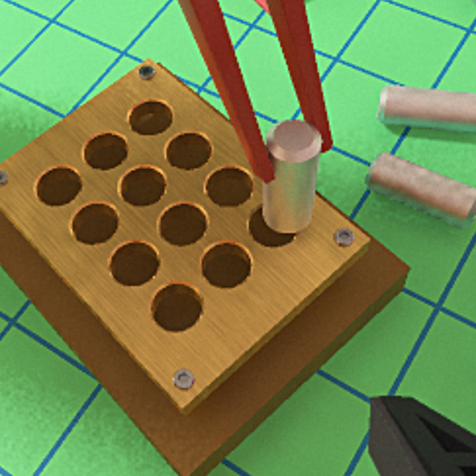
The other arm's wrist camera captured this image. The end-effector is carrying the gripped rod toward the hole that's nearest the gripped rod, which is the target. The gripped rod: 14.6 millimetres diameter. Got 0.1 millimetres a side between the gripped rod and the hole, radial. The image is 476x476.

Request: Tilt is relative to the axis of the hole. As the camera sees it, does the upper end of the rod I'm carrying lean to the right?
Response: Yes
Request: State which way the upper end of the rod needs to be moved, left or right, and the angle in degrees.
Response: Left, 2 degrees
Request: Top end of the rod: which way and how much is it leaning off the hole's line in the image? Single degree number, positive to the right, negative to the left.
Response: 2°
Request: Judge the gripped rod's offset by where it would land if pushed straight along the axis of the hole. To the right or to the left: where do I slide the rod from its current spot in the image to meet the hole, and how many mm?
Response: To the left, 4 mm
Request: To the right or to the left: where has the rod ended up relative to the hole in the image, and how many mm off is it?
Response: To the right, 4 mm
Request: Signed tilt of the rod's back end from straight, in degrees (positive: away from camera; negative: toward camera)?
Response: +3°
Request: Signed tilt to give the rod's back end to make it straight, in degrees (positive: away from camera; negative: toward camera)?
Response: -3°
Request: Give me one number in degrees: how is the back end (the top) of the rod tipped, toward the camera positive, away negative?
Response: -3°
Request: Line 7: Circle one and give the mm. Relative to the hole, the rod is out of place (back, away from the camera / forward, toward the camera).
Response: Back, away from the camera, 2 mm
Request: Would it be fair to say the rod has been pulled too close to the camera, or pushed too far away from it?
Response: pushed
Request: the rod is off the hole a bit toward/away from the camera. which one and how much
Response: away, 2 mm
